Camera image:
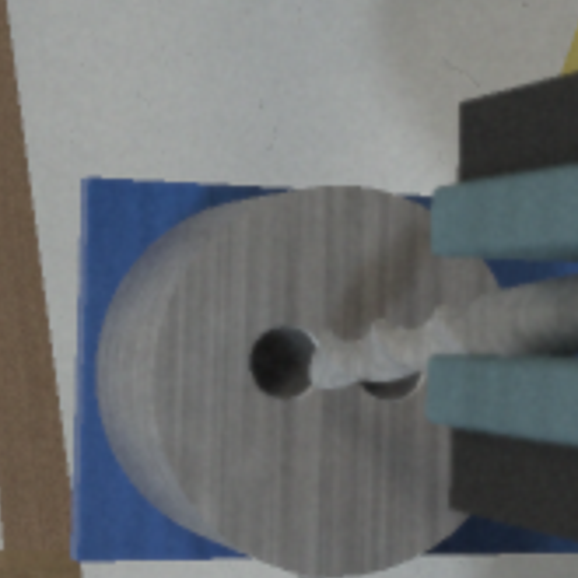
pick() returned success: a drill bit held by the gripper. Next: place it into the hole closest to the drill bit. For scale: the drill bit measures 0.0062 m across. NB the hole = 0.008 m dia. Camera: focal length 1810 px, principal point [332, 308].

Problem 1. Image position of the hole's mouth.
[286, 362]

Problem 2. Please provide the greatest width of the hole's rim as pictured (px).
73

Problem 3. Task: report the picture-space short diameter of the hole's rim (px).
68

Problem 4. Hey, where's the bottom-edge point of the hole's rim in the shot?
[282, 398]

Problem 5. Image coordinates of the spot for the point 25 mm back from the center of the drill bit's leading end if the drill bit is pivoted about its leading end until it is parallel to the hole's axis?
[413, 367]

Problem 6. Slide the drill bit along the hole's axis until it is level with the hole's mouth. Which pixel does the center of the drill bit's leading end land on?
[302, 358]

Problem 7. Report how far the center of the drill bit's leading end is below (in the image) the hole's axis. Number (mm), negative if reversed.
-0.6

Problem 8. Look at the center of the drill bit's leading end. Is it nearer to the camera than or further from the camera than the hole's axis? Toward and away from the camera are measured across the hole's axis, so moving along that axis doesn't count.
further

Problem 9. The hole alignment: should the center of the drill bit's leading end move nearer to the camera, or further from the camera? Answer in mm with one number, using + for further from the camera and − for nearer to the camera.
-1.8
